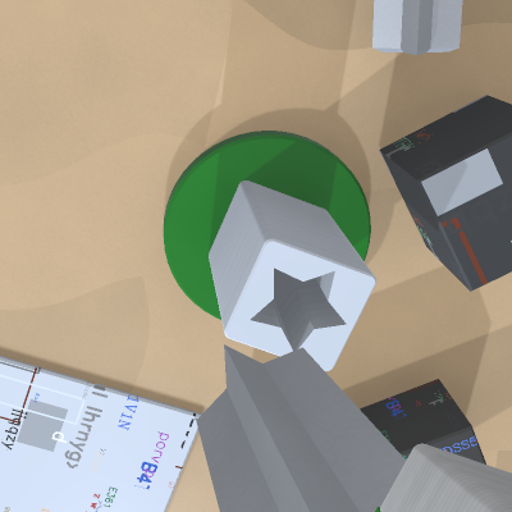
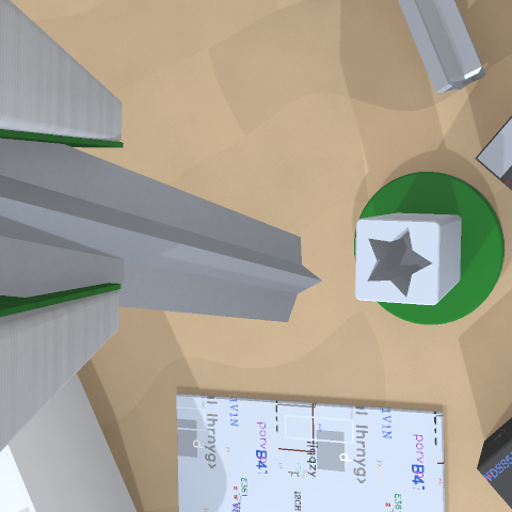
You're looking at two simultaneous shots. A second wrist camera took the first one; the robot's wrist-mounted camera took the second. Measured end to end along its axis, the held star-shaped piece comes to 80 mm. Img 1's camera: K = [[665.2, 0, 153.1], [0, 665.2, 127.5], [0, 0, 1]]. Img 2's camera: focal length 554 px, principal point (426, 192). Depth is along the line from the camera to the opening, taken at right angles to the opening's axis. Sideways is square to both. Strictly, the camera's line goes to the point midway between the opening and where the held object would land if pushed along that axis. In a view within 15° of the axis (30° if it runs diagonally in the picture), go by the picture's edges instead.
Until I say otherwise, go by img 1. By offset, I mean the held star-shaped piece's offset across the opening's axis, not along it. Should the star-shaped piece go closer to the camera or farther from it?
Farther
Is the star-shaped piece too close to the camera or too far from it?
Too close
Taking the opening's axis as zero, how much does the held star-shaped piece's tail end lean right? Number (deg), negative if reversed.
7
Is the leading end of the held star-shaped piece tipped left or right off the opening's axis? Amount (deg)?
left, 7°
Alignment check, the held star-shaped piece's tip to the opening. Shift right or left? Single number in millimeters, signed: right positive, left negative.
12.3
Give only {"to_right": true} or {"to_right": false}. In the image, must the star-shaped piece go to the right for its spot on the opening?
{"to_right": true}
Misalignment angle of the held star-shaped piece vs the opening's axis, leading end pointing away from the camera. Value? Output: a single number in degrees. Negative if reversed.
14
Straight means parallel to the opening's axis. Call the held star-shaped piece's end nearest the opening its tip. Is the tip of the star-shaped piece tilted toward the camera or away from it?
away
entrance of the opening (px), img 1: (300, 307)
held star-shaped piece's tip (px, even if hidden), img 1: (259, 398)
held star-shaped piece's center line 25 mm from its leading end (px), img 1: (302, 476)
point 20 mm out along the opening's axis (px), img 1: (324, 361)
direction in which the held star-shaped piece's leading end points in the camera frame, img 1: [-0.04, 0.04, 1.00]
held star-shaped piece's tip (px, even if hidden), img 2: (284, 278)
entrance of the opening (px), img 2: (396, 261)
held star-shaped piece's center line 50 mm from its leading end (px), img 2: (118, 239)
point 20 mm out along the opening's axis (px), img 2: (375, 271)
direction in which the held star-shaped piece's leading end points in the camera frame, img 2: [0.27, 0.27, 0.92]
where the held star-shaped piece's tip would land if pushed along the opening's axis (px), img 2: (344, 258)
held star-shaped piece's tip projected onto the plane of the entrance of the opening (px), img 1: (229, 282)
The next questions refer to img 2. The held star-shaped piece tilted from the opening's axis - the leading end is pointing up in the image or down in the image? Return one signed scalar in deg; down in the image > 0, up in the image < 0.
16
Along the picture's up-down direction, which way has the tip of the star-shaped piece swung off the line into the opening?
Downward
